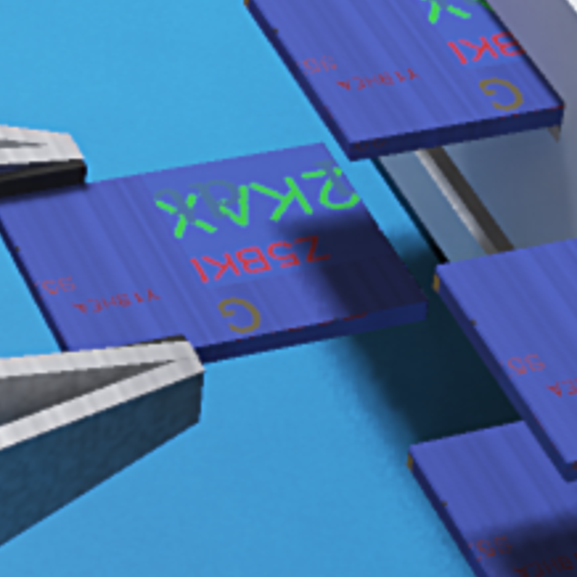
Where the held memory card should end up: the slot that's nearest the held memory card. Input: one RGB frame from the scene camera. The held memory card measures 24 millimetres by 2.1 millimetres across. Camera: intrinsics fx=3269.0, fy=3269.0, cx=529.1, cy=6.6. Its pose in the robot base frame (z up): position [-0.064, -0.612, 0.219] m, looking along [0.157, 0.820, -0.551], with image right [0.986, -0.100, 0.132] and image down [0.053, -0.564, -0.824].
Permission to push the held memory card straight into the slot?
Yes. It's lined up and straight, so push it straight in.
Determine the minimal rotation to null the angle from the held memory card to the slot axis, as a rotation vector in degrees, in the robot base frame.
[0, 0, 0]
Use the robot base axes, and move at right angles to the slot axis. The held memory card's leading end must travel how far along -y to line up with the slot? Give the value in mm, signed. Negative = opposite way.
-0.3
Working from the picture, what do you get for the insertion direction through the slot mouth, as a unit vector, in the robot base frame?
[0.94, 0.34, 0.00]
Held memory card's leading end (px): [374, 228]
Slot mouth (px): [470, 208]
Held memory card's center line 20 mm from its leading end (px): [165, 267]
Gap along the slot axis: 9.7 mm
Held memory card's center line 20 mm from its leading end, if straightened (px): [165, 267]
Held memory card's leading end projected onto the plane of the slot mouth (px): [471, 209]
